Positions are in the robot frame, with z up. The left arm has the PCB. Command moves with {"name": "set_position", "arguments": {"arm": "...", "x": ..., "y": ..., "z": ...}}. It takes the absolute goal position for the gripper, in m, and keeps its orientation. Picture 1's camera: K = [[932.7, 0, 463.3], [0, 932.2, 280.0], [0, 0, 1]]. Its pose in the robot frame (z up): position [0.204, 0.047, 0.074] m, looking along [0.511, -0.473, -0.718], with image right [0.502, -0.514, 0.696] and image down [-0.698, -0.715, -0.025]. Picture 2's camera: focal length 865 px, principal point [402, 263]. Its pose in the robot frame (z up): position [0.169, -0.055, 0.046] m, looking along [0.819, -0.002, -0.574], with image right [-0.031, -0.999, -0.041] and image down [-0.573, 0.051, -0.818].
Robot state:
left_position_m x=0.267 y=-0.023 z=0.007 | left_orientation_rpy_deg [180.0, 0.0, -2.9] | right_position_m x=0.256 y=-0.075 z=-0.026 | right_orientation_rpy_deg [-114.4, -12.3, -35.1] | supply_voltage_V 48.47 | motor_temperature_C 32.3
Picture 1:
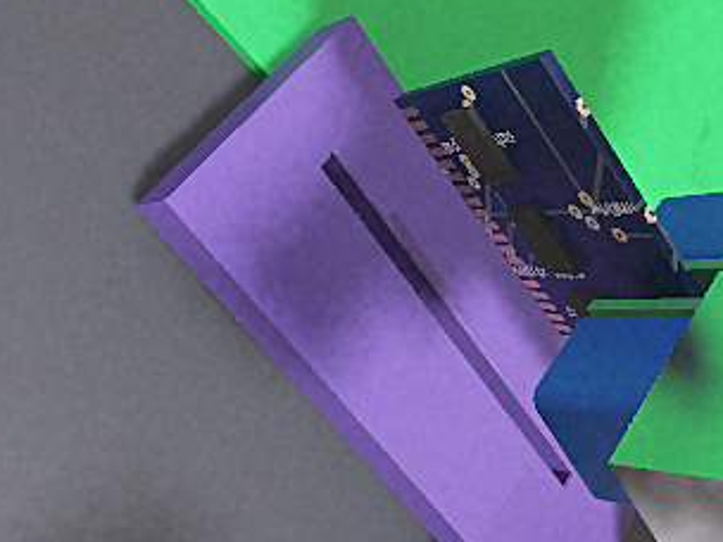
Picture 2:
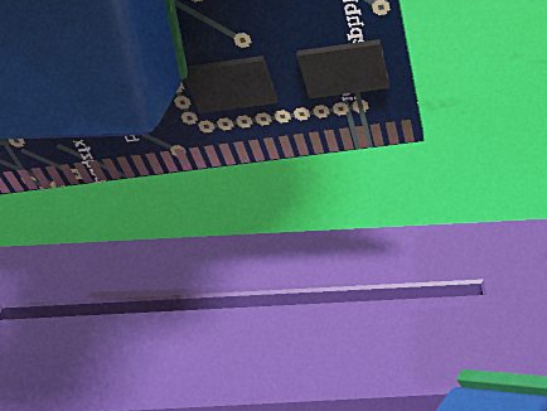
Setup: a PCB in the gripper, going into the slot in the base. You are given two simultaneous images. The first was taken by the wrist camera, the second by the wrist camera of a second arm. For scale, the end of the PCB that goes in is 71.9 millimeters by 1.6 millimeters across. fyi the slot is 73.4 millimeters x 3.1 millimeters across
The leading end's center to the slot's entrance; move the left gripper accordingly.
{"name": "set_position", "arguments": {"arm": "left", "x": 0.268, "y": -0.030, "z": -0.016}}
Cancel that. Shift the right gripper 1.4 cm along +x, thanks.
{"name": "set_position", "arguments": {"arm": "right", "x": 0.270, "y": -0.075, "z": -0.026}}
